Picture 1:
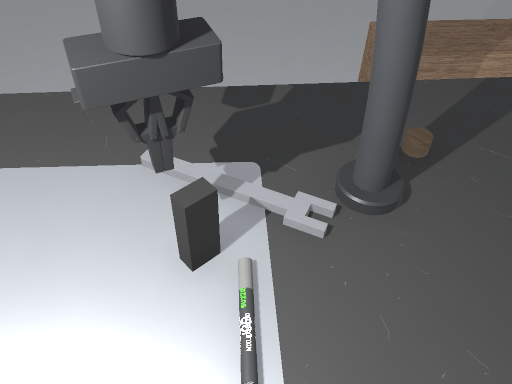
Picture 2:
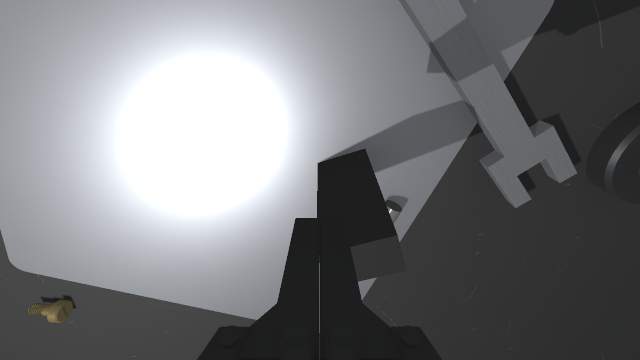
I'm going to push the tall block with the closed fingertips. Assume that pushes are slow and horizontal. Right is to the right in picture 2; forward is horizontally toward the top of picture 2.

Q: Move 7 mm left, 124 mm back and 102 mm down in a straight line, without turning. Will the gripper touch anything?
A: Yes.
